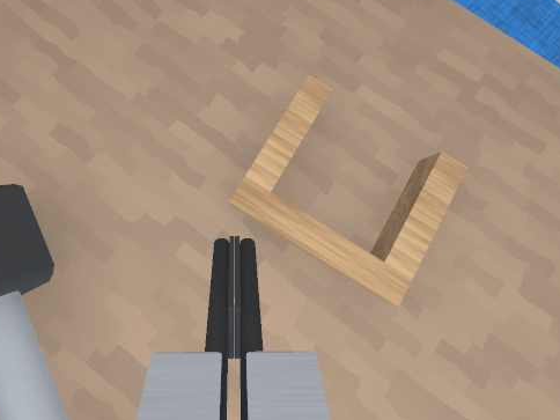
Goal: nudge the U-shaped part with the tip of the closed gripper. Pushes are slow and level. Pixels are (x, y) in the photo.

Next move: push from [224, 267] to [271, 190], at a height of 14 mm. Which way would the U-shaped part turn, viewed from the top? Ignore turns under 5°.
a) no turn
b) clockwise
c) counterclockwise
b
